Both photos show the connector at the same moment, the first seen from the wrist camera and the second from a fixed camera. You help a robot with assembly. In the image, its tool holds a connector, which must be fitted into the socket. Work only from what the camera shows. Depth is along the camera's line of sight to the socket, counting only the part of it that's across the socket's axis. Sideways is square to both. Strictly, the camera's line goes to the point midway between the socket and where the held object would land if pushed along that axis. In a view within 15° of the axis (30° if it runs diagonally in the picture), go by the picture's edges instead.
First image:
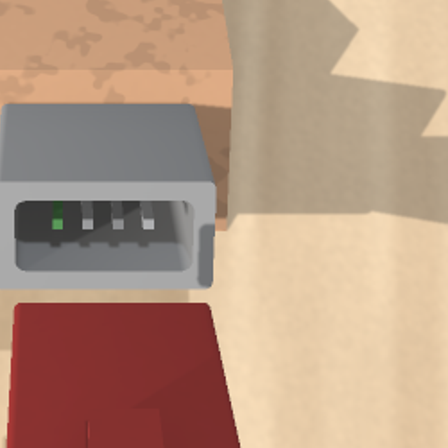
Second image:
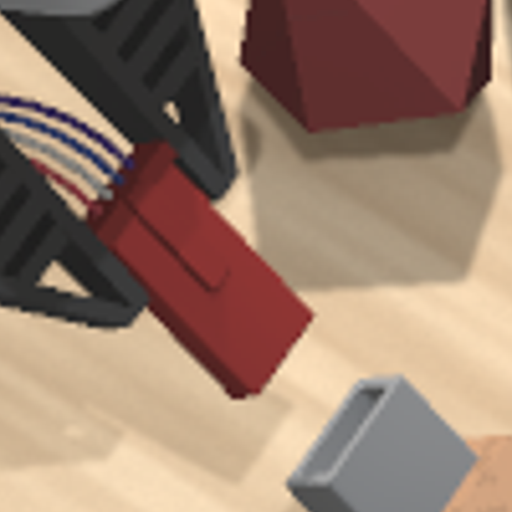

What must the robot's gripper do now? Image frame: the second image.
It's lined up and straight, so push it straight in.
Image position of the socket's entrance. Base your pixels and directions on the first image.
(104,236)
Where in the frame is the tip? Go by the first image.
(111,334)
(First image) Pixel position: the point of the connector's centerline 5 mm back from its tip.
(116,391)
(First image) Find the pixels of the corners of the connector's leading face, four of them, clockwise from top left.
(13,299), (210,299), (207,368), (14,368)
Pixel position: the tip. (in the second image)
(275,358)
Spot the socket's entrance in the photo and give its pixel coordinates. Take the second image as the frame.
(343,430)
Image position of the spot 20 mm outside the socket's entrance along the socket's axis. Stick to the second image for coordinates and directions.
(213,293)
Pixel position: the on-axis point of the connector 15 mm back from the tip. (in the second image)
(176,253)
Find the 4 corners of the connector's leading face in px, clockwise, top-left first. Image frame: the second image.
(291,317), (317,315), (258,399), (232,401)
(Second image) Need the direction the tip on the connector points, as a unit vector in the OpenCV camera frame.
[0.61, 0.64, 0.48]
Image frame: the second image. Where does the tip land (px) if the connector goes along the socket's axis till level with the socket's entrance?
(343,430)
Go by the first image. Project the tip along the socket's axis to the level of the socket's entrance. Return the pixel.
(104,236)
